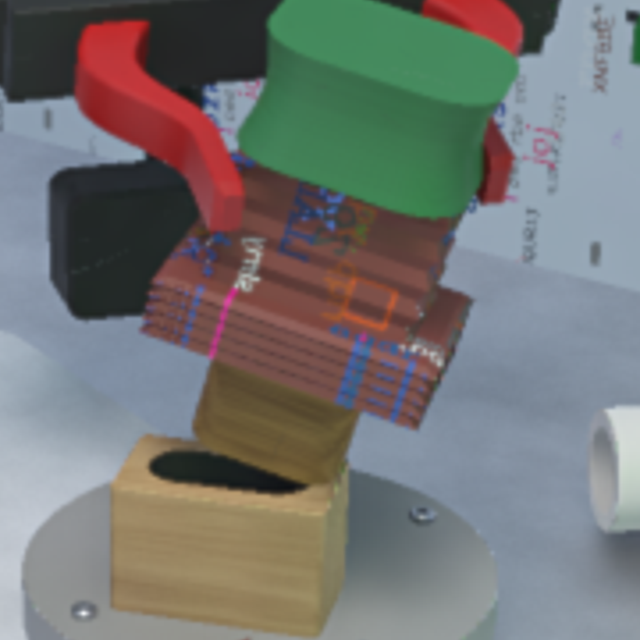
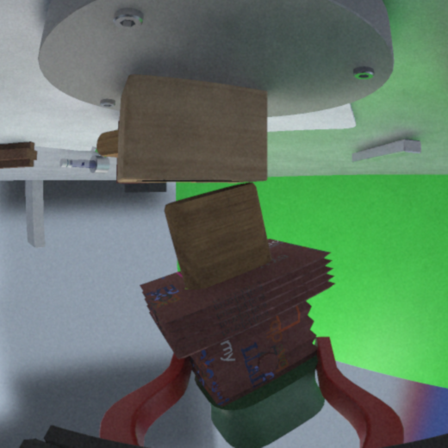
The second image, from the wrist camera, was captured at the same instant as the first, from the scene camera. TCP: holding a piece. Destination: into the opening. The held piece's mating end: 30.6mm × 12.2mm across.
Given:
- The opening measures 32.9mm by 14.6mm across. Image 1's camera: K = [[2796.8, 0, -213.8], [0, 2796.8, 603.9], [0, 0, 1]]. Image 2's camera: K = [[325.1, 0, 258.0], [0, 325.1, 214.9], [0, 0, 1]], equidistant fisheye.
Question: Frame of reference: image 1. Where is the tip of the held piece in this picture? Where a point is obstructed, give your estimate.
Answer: (263, 453)
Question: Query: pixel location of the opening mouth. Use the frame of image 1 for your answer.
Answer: (230, 472)
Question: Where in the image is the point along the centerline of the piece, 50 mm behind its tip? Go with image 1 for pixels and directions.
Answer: (335, 229)
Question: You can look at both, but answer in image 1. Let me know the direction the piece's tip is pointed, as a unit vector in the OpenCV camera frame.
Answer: [-0.17, 0.80, 0.57]
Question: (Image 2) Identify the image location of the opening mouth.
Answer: (189, 181)
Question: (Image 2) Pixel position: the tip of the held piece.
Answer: (210, 193)
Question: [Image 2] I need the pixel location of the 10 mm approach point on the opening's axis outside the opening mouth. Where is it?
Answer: (189, 213)
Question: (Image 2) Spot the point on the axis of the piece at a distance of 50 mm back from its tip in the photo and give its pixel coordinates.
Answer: (246, 333)
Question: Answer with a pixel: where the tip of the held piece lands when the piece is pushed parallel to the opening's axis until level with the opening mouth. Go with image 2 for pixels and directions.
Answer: (210, 180)
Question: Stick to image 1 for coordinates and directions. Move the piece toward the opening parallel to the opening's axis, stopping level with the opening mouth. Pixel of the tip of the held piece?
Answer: (263, 470)
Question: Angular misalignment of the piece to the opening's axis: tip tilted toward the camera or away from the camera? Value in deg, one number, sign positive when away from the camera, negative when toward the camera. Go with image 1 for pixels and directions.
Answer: +3.6
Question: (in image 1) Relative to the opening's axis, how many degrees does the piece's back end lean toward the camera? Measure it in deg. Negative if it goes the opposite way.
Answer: +3.6
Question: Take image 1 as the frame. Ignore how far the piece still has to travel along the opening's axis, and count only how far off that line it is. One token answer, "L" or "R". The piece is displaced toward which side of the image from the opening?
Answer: R
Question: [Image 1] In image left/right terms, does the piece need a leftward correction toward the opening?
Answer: Yes
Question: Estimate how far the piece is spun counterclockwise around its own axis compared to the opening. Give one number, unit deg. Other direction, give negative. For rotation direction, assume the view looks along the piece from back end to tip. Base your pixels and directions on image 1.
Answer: -1.0
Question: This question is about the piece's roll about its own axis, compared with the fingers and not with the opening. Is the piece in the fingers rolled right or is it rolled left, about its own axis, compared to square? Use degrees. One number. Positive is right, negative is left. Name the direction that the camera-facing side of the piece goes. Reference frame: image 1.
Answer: -31.9
